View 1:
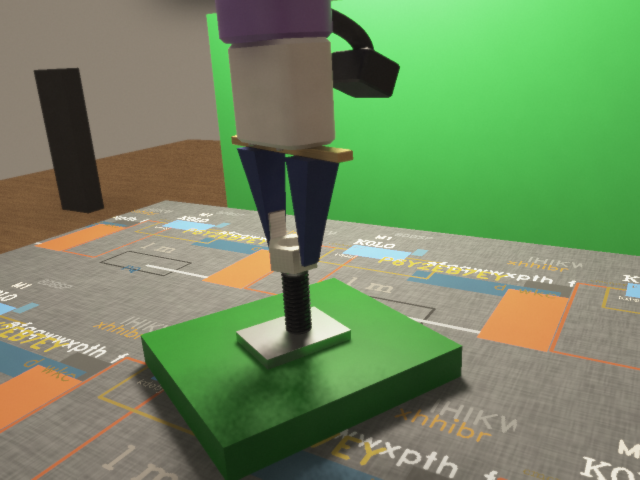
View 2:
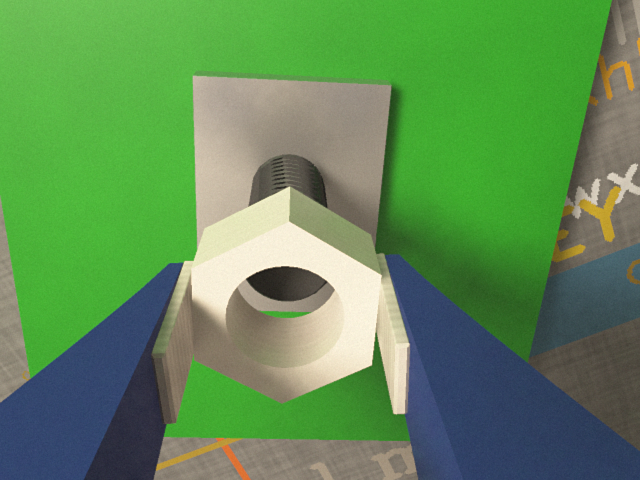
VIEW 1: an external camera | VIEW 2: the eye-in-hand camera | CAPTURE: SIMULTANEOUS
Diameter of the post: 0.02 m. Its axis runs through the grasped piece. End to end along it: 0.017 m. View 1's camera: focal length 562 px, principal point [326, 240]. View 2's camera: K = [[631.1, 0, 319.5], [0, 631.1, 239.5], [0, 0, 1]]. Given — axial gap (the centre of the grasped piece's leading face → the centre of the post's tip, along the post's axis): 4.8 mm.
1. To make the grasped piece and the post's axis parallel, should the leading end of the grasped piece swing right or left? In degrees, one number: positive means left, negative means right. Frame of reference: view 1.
0
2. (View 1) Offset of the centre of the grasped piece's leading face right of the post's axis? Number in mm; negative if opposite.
0.0
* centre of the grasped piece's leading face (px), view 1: [294, 264]
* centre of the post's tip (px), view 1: [294, 271]
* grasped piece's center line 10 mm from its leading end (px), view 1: [293, 251]
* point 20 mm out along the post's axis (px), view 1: [292, 244]
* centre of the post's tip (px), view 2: [287, 262]
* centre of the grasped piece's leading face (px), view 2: [286, 273]
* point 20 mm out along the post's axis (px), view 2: [286, 313]
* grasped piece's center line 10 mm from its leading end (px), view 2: [285, 298]
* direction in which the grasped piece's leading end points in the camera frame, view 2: [-0.03, -0.42, 0.91]
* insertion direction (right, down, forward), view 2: [-0.04, -0.42, 0.91]
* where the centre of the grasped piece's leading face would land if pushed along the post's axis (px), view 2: [287, 262]
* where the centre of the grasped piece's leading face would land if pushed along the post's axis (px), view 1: [294, 271]
